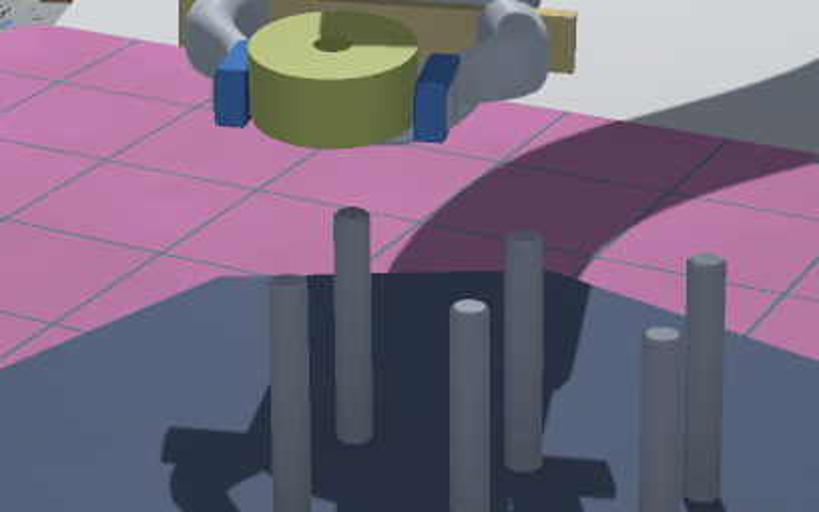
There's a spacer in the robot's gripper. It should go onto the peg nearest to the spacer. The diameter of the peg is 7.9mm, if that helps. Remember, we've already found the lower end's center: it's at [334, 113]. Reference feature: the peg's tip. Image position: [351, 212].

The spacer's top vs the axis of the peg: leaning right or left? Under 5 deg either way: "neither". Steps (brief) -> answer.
Lower end at [334, 113]
10 mm back along its center line: [333, 70]
If it were straight, that would be at [334, 68]
The difference has a component of 0.5 px left
At about 4.71 px/mm, that's 0.5 / 4.71 = 0.1 mm
Its top leans asin(0.1 / 10) = 1° that way, so its lower end points right
Answer: neither

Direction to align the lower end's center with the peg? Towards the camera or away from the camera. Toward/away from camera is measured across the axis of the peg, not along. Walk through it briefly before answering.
Lower end at [334, 113], peg at [351, 212]
Gap along the axis ≈ 20.6 mm
Pushed straight on, it lands at [336, 203]
Its miss has a component of 9.4 px away from the camera
Scale that way ≈ 1.75 px/mm
Offset = 9.4 / 1.75 = 5.4 mm
Answer: towards

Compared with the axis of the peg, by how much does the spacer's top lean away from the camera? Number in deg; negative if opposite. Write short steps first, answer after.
Lower end at [334, 113]
10 mm back along its center line: [333, 70]
If it were straight, that would be at [334, 68]
The difference has a component of 1.4 px towards the camera
At about 1.53 px/mm, that's 1.4 / 1.53 = 0.9 mm
Its top leans asin(0.9 / 10) = 5° that way, so its lower end points away from the camera
Answer: -5
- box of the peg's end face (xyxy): [337, 206, 366, 217]
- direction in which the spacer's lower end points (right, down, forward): [0.04, 0.94, 0.35]
